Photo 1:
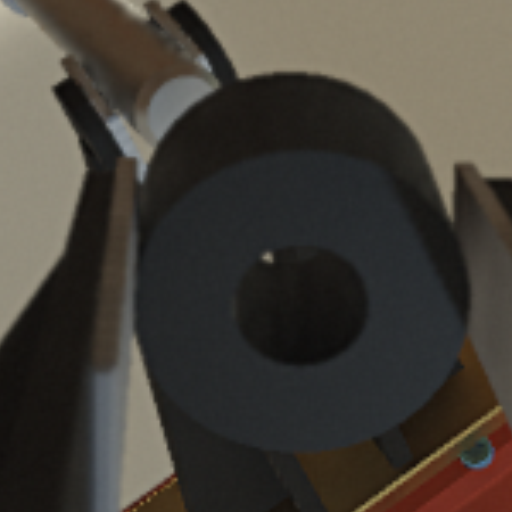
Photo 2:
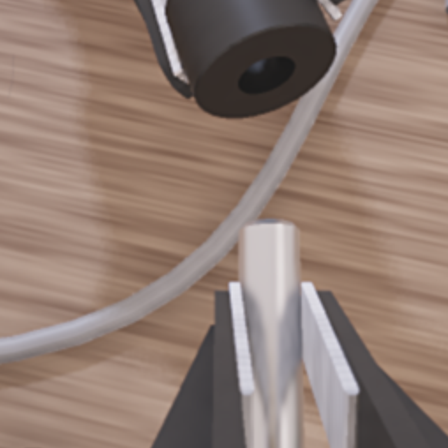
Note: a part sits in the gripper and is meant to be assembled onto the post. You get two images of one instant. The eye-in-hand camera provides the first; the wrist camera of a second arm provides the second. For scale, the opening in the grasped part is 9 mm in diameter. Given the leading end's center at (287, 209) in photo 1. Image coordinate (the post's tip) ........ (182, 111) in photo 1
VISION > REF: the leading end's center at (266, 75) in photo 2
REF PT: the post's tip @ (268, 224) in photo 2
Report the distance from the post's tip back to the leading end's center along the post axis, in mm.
22.9 mm

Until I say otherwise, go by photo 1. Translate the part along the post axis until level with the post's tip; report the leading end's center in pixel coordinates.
(182, 109)

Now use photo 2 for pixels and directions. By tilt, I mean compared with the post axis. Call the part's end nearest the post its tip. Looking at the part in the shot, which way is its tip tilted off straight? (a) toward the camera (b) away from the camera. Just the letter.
a

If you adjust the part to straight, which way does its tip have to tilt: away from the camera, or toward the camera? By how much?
Away from the camera, 9 degrees

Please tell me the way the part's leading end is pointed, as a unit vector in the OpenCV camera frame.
[0.31, 0.87, -0.38]

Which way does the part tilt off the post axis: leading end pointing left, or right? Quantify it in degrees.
Right, 19°

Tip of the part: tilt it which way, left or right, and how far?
19° to the left

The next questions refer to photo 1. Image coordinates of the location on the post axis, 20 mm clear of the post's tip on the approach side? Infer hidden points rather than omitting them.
(272, 197)

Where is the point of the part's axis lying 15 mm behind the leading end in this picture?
(300, 302)

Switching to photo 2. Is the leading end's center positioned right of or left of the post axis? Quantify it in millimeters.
Right, 0.1 mm

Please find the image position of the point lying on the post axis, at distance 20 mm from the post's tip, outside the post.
(266, 93)

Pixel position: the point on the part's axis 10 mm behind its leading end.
(244, 23)

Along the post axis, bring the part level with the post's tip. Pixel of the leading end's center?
(269, 225)

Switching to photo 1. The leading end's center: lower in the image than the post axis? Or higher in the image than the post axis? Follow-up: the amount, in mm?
Higher, 0.3 mm
